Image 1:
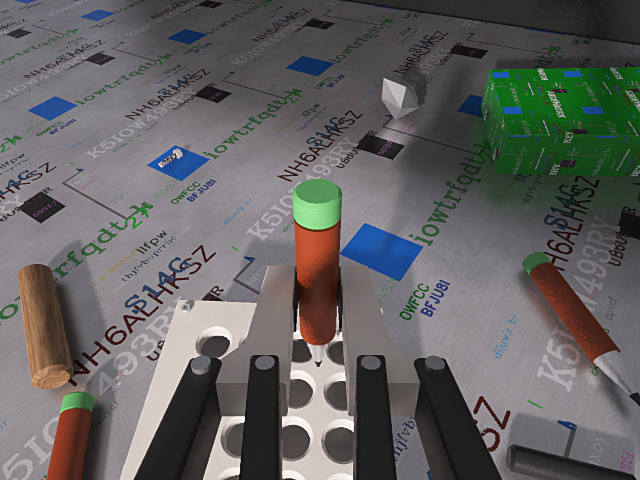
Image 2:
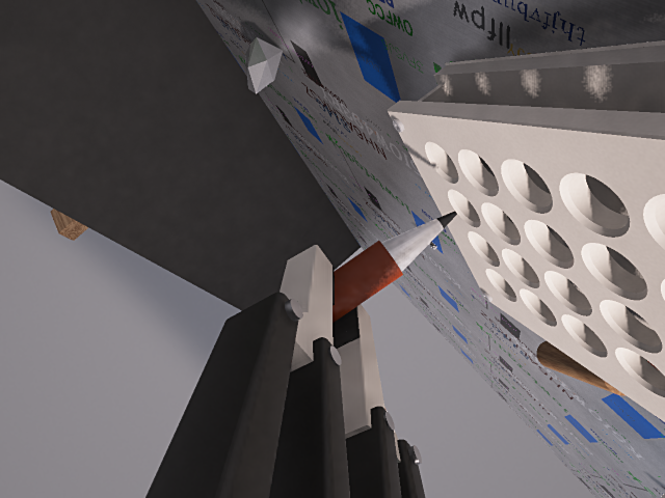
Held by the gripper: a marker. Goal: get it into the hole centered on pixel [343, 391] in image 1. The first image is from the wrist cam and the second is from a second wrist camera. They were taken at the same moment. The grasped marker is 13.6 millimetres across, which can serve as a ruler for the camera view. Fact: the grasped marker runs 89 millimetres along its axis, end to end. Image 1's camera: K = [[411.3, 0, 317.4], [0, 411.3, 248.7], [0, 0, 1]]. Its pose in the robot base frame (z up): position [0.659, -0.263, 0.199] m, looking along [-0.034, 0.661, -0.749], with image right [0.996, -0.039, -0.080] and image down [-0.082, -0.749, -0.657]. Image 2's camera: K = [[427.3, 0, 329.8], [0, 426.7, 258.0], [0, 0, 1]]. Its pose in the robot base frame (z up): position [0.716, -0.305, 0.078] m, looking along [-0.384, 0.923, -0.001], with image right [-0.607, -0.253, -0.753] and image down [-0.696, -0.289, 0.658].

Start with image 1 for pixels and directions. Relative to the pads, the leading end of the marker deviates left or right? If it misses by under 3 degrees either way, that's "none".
none

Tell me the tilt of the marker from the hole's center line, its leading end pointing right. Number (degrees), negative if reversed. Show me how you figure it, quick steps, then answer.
Leading end at (318, 365)
50 mm back along its center line: (317, 285)
If it were straight, that would be at (318, 297)
The difference has a component of 1.5 px left
At about 3.03 px/mm, that's 1.5 / 3.03 = 0.5 mm
Its tail end leans asin(0.5 / 50) = 1° that way, so its leading end points right
So: 1

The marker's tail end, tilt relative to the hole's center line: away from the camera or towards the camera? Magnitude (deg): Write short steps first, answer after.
Leading end at (318, 365)
50 mm back along its center line: (317, 285)
If it were straight, that would be at (318, 297)
The difference has a component of 12.3 px away from the camera
At about 2.49 px/mm, that's 12.3 / 2.49 = 4.9 mm
Its tail end leans asin(4.9 / 50) = 6° that way, so its leading end points towards the camera
So: away, 6 degrees

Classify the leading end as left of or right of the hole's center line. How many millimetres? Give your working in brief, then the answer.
Leading end at (318, 365), hole at (343, 391)
Gap along the axis ≈ 8.4 mm
Pushed straight in, it lands at (318, 374)
Its miss has a component of 25.7 px left
Scale that way ≈ 2.34 px/mm
Offset = 25.7 / 2.34 = 11.0 mm
So: left, 11.0 mm

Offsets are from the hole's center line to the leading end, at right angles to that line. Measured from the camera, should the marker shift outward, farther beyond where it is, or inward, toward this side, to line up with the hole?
Inward

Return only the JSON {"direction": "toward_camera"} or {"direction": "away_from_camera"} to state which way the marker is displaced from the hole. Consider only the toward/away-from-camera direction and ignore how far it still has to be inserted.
{"direction": "away_from_camera"}
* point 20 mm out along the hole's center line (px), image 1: (345, 370)
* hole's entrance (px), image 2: (477, 173)
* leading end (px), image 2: (455, 212)
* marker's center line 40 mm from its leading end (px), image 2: (352, 284)
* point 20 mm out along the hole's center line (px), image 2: (423, 214)
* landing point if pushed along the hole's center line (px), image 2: (476, 197)

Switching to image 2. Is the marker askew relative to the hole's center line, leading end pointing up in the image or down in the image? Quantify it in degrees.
down, 3 degrees

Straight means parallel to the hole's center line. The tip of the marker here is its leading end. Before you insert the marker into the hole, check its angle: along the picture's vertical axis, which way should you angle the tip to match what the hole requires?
Up
